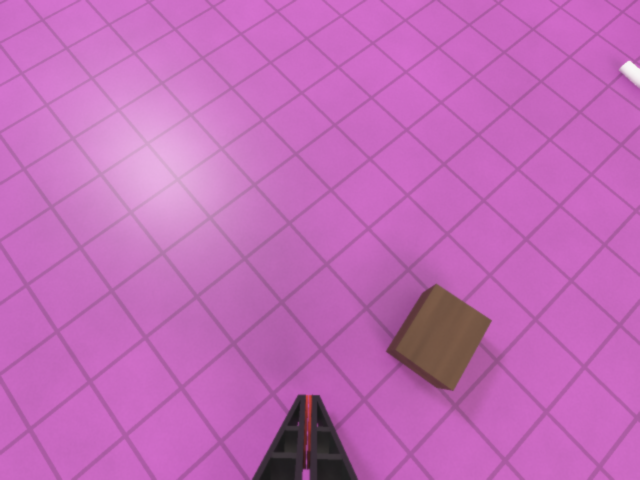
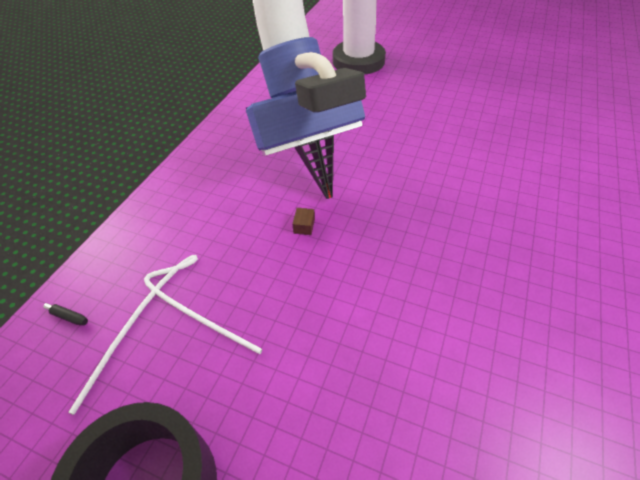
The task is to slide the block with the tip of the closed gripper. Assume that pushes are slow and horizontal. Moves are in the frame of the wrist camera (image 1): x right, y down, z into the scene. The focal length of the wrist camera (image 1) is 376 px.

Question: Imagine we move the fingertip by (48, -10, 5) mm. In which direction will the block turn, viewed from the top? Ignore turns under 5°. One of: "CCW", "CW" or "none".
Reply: CCW
